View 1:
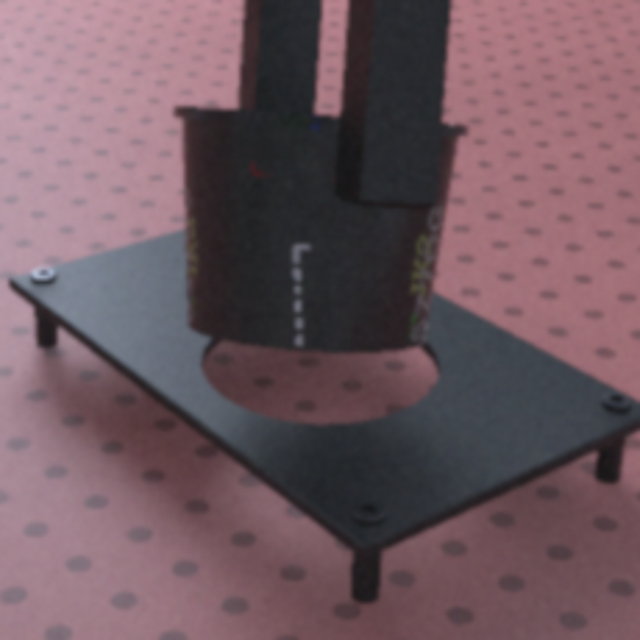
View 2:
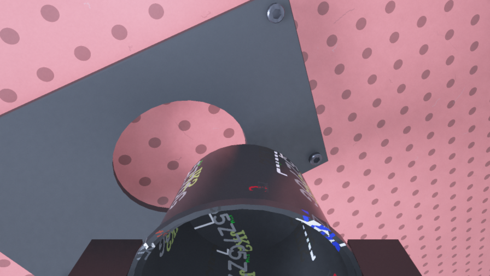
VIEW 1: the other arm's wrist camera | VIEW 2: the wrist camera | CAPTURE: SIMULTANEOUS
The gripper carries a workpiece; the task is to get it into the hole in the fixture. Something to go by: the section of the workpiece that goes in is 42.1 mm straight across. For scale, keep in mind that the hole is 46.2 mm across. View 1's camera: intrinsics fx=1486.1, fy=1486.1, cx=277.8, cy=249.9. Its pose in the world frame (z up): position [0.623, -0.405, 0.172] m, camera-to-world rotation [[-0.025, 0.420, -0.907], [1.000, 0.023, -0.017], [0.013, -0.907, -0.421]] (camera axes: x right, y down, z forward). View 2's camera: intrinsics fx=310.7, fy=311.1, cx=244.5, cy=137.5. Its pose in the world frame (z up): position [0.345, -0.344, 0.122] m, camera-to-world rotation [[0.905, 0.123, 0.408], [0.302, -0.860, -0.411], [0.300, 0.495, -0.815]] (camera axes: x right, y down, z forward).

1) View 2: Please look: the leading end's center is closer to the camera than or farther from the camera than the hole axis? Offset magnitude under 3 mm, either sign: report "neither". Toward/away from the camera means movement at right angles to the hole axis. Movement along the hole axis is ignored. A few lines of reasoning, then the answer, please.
View 2: leading end at (244, 201), hole at (184, 162)
View 1: leading end at (306, 332), hole at (320, 361)
Let g be the gap along the axis, d the offset away from view 2's camera, and s the offset to the right in view 2
s ≈ 14.6 mm
In view 2 it looks 17.8 mm out along the axis: 0.58 g + 0.81 d - 0.09 s = 17.8
In view 1 it looks 5.1 mm out along the axis: 0.87 g - 0.26 d - 0.41 s = 5.1
Solving: g = 16.3 mm, d = 11.9 mm
=> Farther

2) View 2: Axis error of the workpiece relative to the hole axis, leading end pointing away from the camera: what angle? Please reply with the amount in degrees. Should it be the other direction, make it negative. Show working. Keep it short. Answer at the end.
If it were straight, the workpiece would be seen about 46° from end-on
It's seen about 34° from end-on
Its rear end leans 46 - 34 = 12° closer to the camera, so its leading end points farther from the camera
=> +12

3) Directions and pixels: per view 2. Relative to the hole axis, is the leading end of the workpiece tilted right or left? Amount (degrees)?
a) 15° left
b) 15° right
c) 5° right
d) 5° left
b

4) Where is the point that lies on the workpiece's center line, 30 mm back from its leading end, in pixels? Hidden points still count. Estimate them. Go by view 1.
(317, 163)

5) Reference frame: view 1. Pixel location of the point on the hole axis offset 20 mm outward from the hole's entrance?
(322, 267)

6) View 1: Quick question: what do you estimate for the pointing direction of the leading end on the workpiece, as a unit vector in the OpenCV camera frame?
[-0.07, 0.99, 0.10]

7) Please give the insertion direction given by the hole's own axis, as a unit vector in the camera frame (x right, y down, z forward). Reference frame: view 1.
[-0.01, 0.91, 0.42]

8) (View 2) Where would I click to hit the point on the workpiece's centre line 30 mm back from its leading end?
(244, 272)

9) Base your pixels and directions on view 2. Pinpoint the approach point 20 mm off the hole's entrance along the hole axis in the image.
(194, 200)

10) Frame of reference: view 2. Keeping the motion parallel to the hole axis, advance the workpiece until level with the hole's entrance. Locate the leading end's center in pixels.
(231, 173)

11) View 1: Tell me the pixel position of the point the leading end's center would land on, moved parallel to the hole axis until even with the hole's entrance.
(304, 410)

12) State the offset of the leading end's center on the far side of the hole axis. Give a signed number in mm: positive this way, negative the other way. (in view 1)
-18.8

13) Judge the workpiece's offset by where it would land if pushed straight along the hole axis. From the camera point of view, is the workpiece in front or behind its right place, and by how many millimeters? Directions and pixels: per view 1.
In front, 18.8 mm

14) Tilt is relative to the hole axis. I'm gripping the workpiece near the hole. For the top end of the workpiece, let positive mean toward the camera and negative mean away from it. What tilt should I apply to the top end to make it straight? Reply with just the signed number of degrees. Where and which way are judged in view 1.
19
